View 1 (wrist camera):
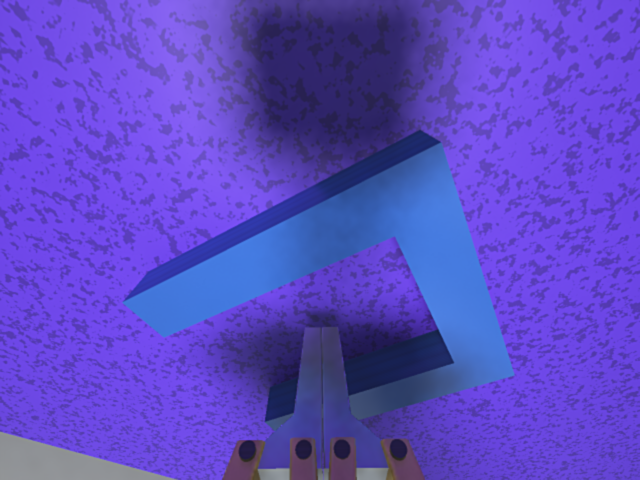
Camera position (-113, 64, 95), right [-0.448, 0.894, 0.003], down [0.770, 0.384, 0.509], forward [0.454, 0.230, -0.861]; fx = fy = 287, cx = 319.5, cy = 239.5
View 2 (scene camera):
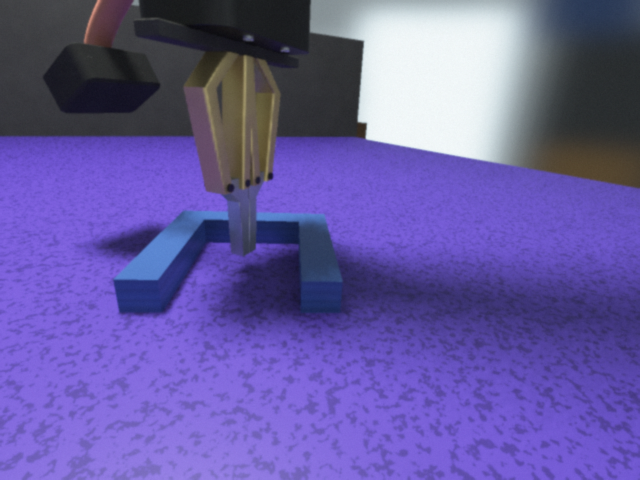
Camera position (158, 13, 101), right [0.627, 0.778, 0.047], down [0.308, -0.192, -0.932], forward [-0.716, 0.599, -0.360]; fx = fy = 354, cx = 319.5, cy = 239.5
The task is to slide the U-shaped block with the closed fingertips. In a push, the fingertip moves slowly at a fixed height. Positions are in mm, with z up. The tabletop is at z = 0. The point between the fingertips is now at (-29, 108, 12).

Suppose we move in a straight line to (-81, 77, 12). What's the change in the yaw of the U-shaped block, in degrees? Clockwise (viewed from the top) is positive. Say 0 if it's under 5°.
12
